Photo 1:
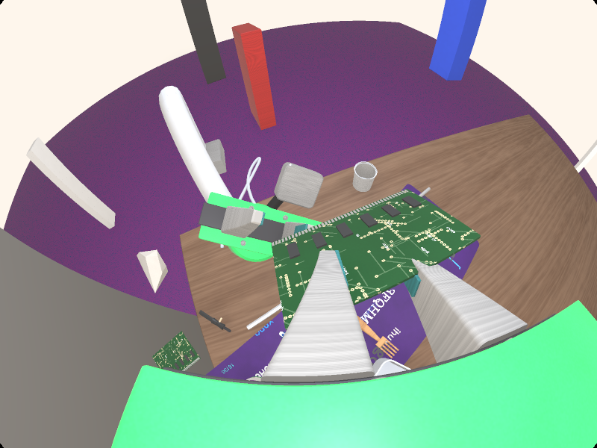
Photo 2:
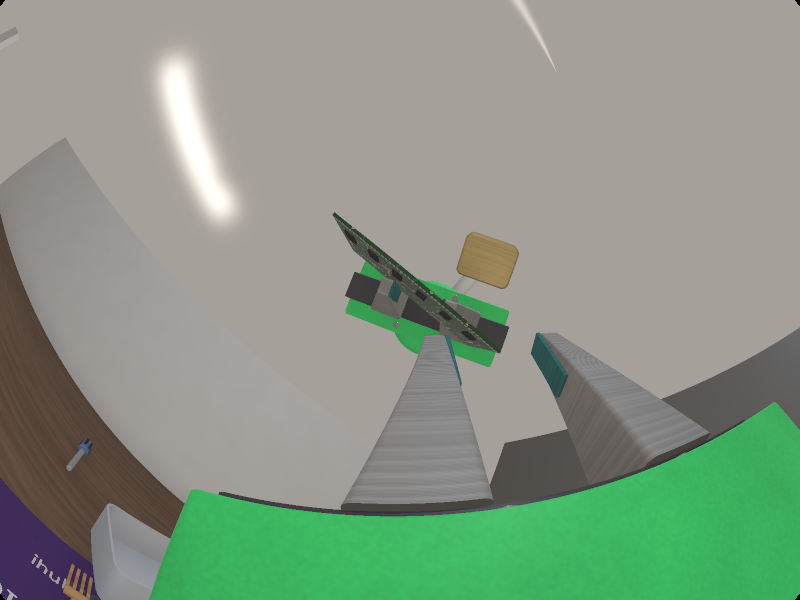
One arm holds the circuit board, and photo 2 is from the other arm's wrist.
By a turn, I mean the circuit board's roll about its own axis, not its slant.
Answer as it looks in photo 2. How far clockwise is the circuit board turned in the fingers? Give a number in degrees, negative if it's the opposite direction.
19
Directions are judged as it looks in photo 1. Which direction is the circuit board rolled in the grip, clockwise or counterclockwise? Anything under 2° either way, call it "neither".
Counterclockwise
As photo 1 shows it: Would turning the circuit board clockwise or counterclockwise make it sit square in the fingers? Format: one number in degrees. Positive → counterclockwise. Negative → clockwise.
-19
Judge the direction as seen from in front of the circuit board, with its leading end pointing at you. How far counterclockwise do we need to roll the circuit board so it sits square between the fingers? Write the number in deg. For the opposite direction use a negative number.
19
